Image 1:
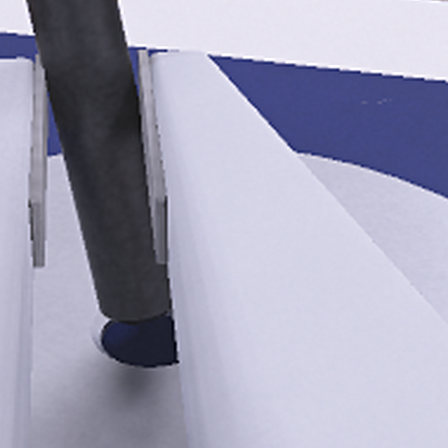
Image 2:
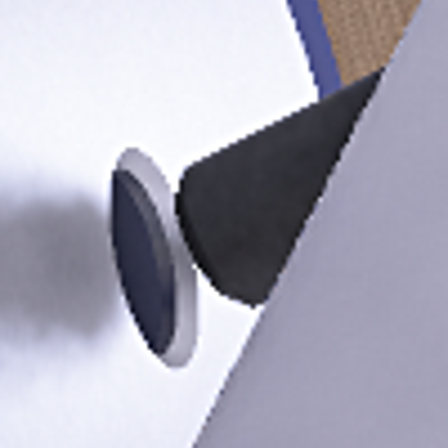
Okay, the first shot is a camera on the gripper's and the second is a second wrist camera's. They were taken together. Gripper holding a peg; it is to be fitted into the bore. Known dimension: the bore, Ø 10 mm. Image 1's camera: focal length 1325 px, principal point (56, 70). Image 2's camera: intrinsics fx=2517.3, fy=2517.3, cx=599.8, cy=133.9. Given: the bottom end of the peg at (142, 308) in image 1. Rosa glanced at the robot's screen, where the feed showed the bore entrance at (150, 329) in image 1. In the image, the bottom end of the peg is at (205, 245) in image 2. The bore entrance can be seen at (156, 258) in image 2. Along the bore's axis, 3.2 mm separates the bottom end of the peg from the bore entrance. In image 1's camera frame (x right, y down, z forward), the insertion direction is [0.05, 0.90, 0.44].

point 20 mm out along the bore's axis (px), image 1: (145, 155)
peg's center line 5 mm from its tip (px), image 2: (290, 202)
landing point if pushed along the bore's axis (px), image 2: (148, 258)
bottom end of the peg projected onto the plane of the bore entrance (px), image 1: (143, 335)

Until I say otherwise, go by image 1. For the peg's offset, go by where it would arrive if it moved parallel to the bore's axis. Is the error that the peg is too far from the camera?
No

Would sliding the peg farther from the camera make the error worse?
No

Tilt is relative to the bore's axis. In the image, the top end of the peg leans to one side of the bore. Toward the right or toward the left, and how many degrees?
Toward the left, 10°

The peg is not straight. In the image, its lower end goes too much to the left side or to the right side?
right

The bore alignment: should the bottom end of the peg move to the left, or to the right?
right

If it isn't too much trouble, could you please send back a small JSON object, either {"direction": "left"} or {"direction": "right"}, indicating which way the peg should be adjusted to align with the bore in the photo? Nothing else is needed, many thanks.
{"direction": "right"}

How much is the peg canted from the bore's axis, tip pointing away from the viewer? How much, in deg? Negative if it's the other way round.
-9

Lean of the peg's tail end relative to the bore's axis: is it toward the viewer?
no

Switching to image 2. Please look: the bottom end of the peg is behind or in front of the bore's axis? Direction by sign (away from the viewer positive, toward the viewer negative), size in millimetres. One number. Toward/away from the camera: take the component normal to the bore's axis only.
-1.2

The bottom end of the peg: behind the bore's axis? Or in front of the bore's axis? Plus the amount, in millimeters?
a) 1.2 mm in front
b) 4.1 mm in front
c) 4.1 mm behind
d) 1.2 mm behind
a

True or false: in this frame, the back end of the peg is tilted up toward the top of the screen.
True
